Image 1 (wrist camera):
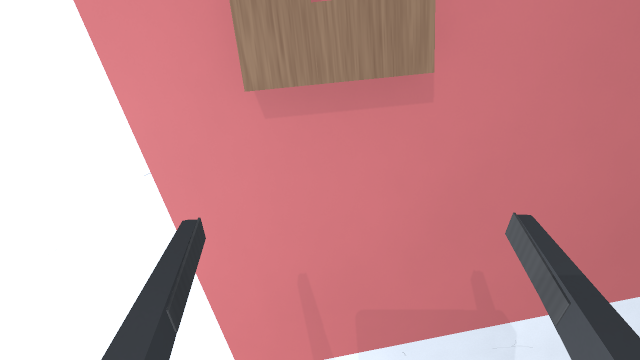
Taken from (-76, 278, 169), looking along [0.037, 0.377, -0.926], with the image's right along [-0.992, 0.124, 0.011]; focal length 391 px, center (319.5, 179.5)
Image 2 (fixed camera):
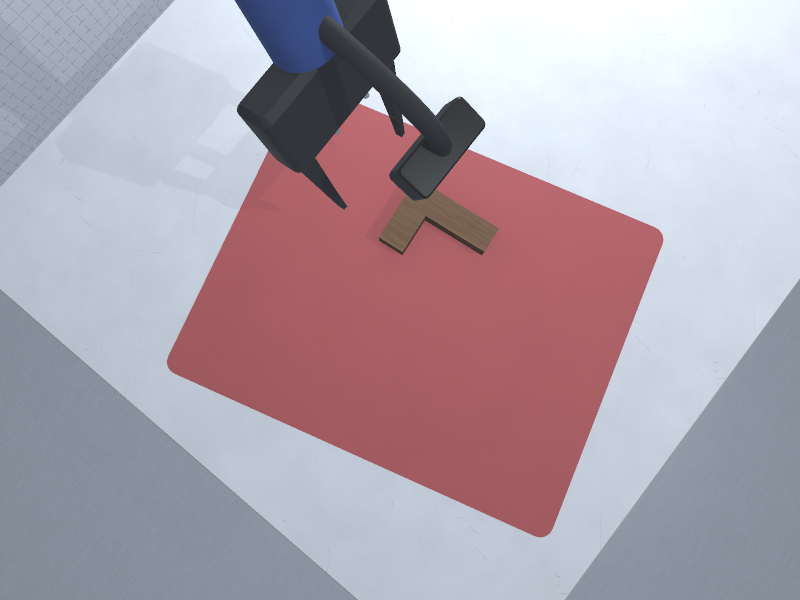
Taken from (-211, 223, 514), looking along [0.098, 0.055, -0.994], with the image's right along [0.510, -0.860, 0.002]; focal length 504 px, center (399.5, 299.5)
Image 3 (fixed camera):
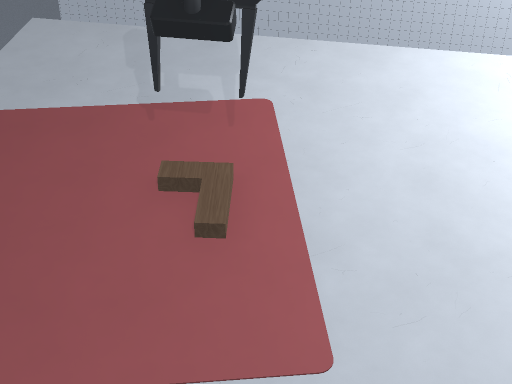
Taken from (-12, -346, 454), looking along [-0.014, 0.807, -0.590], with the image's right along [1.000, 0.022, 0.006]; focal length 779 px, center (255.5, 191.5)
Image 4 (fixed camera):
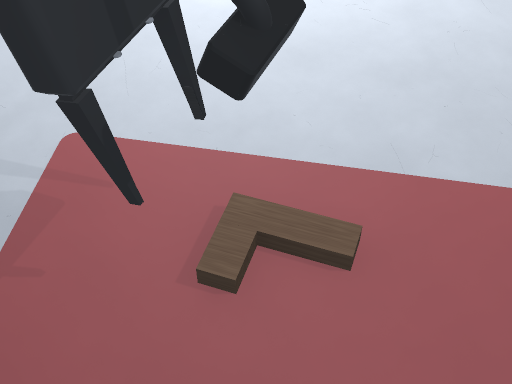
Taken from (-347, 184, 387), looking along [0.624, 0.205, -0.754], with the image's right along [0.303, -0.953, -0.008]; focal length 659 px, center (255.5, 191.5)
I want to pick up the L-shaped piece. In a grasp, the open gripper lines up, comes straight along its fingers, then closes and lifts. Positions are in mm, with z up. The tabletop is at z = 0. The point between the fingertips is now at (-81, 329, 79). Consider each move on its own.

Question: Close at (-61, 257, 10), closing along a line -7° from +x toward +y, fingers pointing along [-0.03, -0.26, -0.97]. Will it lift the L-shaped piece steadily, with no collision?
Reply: Yes.

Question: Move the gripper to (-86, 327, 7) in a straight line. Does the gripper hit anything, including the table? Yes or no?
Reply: No

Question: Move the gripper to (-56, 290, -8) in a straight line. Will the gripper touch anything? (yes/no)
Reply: yes

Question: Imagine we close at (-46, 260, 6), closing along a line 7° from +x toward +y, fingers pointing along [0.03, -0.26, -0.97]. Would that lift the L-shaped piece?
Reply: Yes.

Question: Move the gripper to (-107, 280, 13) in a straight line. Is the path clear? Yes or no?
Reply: No

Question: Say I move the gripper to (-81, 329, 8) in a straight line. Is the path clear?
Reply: Yes.

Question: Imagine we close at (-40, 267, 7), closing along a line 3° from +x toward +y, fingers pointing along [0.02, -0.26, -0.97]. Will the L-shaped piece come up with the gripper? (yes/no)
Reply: yes

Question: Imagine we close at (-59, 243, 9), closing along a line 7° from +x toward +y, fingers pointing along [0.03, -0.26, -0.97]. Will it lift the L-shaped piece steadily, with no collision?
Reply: Yes

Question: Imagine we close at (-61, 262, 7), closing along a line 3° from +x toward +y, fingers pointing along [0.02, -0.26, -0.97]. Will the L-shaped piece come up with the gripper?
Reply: Yes.

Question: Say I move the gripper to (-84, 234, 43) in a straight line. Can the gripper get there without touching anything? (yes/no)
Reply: yes
